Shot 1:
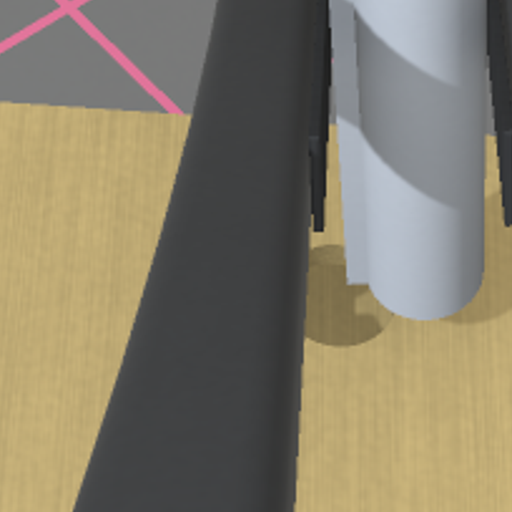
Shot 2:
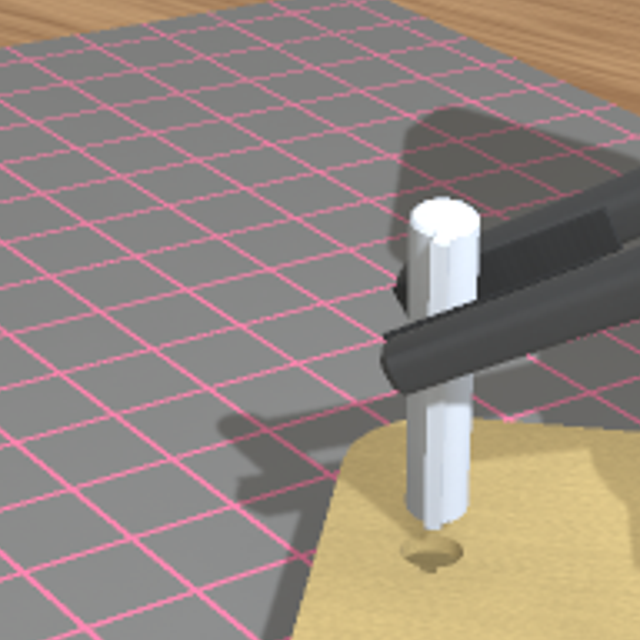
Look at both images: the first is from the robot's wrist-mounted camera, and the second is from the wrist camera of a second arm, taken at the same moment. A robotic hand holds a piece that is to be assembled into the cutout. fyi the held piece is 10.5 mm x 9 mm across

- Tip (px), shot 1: [425, 272]
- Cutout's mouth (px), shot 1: [337, 294]
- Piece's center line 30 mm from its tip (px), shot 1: [419, 27]
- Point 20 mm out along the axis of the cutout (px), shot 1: [371, 140]
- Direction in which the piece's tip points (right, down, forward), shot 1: [0.01, 0.67, 0.74]
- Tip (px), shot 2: [436, 506]
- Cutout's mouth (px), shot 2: [431, 551]
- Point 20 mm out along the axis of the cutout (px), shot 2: [435, 421]
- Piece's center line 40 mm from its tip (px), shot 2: [443, 254]
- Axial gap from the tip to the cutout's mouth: 3.7 mm
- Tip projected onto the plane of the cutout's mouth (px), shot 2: [435, 529]
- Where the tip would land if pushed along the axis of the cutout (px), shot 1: [418, 299]
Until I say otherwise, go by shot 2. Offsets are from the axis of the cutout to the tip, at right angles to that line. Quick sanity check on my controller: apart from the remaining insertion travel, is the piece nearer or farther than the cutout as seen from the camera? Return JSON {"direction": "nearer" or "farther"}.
{"direction": "farther"}
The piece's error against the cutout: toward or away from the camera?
Away
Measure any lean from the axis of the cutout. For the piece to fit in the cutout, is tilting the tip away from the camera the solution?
No
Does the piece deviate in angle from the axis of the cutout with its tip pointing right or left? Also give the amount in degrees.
Right, 0.1 degrees
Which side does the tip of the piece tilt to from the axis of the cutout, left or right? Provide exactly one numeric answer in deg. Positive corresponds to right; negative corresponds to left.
+0.1
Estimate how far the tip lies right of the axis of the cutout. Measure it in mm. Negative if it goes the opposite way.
+0.5
